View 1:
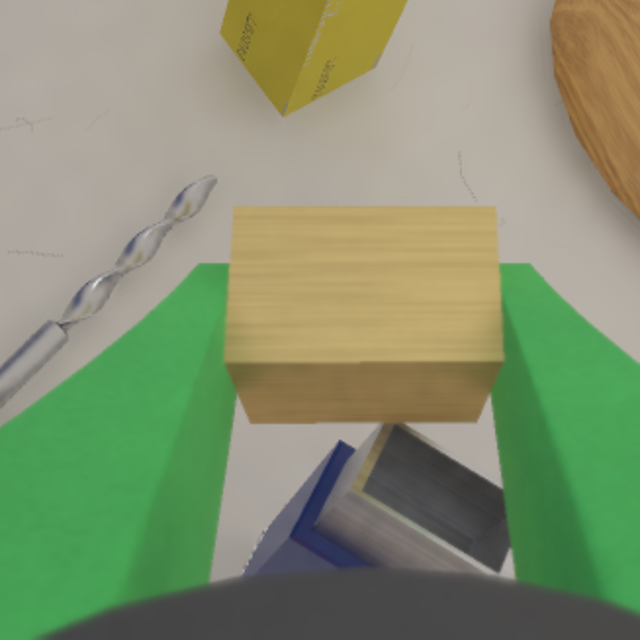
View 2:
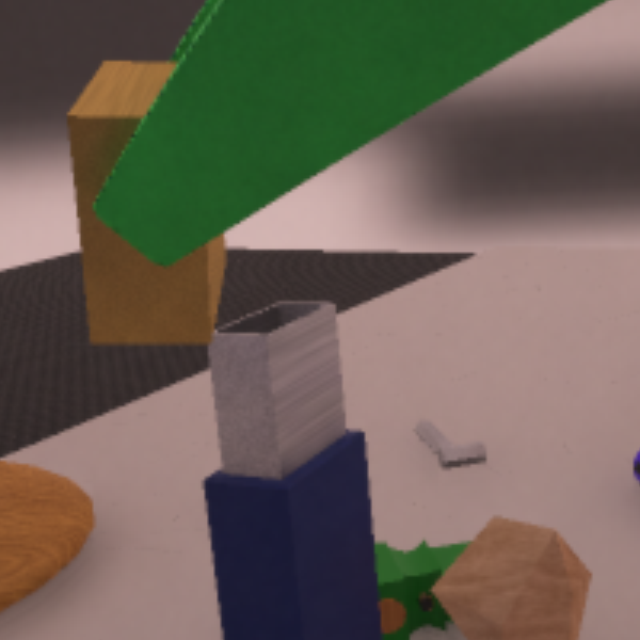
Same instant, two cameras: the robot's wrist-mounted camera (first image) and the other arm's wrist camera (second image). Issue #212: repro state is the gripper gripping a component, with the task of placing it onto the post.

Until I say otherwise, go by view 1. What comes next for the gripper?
Tilt the component's back end 14° right and 6° up in the image, pivoting on its leading end. Turn it 28° clockwise, as seen from its back end. Shift the component 12 mm right and 15 mm down in the image. Then slide it straight on.
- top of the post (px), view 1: [445, 497]
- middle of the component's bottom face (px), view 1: [364, 356]
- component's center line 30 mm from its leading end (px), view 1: [364, 286]
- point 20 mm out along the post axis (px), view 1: [498, 455]
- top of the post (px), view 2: [273, 317]
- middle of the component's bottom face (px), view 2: [163, 301]
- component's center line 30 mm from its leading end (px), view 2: [150, 100]
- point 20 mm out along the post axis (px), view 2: [260, 193]
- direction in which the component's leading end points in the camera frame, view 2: [-0.05, 0.88, 0.47]
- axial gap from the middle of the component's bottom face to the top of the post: 6 mm
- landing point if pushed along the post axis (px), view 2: [169, 344]
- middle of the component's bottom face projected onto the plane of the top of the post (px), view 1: [352, 373]
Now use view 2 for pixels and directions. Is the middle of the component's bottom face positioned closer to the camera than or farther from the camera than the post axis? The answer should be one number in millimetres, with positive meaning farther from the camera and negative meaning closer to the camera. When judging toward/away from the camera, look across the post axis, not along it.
-10
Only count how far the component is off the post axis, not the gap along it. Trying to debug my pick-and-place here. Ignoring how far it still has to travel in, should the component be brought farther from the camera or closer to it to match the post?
Farther
